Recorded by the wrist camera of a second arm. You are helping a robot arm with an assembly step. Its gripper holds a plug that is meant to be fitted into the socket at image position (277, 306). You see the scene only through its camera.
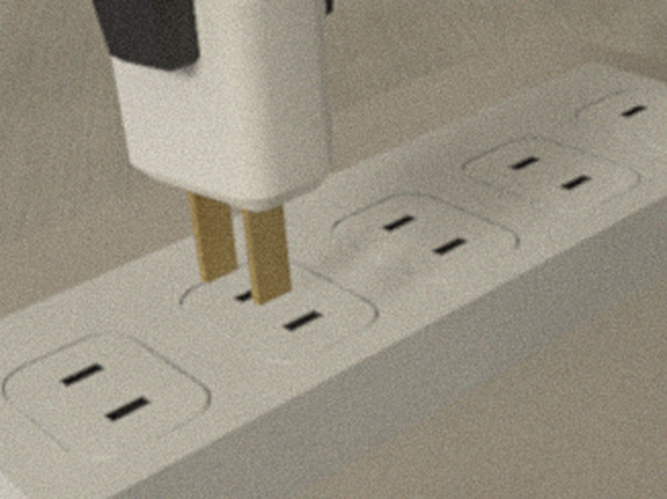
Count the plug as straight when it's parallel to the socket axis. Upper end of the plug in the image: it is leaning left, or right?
left
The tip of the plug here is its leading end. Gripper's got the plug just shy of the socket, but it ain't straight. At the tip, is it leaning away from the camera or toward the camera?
Toward
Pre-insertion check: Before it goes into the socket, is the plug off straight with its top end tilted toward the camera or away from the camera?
Its top end is tilted 5° away from the camera.
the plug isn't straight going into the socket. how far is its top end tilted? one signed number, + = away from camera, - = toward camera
+5°
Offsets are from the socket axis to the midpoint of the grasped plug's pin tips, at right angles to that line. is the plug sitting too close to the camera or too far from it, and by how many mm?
too close to the camera, 17.1 mm
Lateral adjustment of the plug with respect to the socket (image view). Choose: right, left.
Right
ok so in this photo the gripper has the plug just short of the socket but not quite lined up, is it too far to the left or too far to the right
too far to the left
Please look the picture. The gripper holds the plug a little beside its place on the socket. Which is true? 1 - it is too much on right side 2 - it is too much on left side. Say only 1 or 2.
2
